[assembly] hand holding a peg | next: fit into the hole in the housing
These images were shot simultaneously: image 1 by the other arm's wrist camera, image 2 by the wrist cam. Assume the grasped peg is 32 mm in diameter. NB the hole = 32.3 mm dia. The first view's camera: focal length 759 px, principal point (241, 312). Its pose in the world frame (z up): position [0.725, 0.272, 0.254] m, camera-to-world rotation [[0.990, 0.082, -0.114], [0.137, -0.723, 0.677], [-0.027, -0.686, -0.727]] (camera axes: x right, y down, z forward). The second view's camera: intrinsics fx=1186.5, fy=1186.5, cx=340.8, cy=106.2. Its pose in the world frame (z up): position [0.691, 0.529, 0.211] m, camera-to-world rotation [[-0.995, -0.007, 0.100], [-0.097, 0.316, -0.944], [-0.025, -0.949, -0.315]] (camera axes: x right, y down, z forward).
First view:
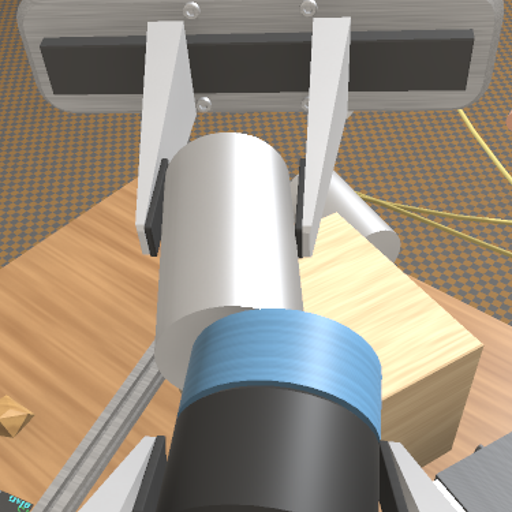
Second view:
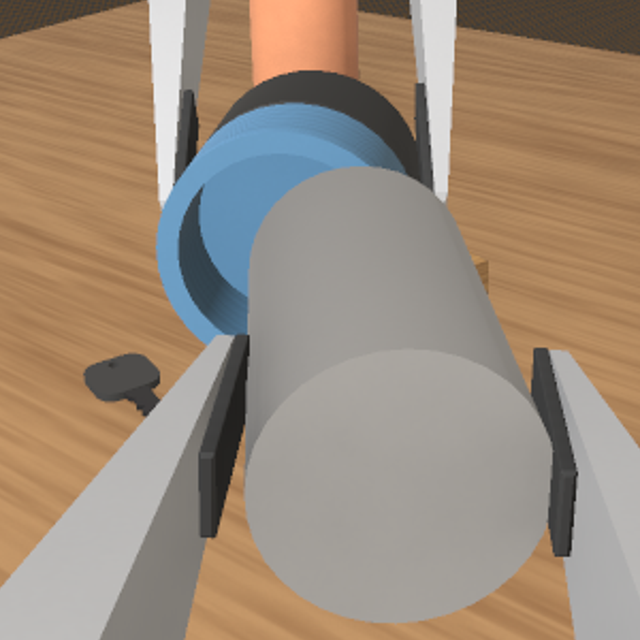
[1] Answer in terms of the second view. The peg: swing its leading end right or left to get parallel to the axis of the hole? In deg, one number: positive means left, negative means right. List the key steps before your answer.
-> Leading end at (358, 269)
50 mm back along its center line: (395, 459)
If it were straight, that would be at (318, 452)
The difference has a component of 76.0 px right
At about 9.42 px/mm, that's 76.0 / 9.42 = 8.1 mm
Its tail end leans asin(8.1 / 50) = 9° that way, so its leading end points left
So: -9
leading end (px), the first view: (231, 356)
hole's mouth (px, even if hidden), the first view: (284, 370)
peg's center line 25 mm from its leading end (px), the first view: (229, 270)
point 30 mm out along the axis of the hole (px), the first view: (297, 263)
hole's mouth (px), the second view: (283, 256)
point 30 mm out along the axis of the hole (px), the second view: (248, 347)
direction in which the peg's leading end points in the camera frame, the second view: [-0.07, -0.27, 0.96]
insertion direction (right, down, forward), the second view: [0.10, -0.26, 0.96]
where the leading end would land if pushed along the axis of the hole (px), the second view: (359, 262)
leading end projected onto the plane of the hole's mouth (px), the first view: (229, 367)
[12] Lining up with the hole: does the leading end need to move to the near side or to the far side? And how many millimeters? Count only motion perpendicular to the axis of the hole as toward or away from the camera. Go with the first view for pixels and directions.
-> near side, 1.9 mm
